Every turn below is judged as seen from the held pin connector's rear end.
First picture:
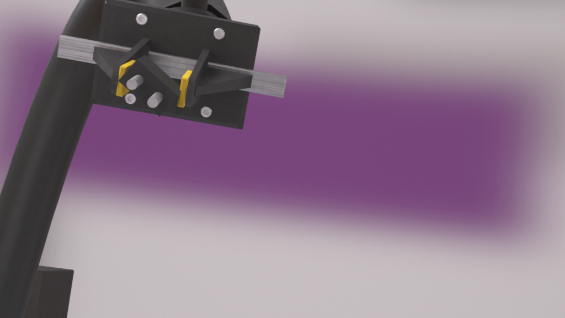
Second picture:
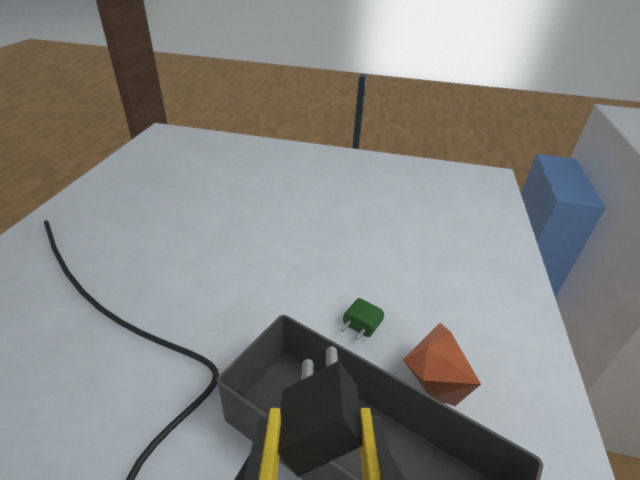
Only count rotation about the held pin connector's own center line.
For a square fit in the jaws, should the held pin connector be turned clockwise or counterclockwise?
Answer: clockwise
